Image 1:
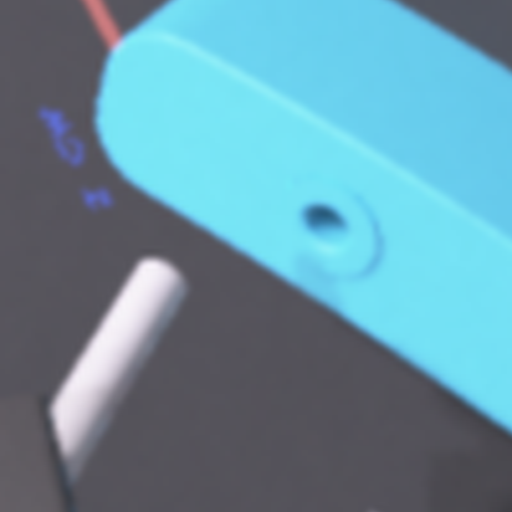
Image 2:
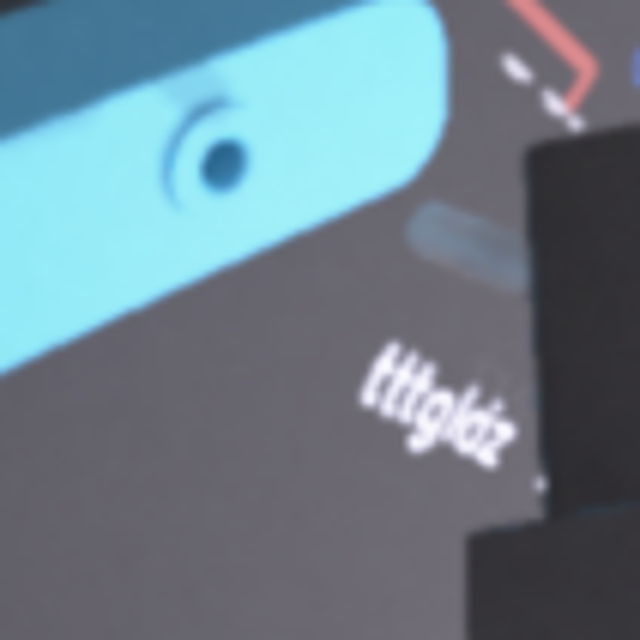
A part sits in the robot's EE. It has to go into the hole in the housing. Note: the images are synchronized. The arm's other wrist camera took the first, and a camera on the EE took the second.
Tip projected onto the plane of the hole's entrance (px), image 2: [296, 156]
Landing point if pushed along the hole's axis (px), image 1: [263, 171]
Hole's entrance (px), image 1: [325, 228]
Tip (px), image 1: [163, 278]
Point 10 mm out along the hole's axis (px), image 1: [287, 273]
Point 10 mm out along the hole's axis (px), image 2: [277, 195]

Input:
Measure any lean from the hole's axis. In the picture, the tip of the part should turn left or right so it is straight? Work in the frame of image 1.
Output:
right

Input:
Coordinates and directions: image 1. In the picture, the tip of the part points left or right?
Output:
left
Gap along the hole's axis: 24 mm
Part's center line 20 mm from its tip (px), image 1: [75, 422]
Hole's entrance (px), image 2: [224, 165]
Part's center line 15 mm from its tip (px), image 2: [513, 262]

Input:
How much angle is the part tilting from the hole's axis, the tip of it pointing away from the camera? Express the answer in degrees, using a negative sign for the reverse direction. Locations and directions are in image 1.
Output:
-10

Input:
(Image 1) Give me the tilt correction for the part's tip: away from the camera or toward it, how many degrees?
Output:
Away from the camera, 10°
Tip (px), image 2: [430, 230]

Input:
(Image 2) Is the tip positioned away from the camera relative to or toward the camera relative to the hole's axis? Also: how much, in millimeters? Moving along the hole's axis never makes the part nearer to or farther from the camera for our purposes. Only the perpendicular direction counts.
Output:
Away, 9 mm
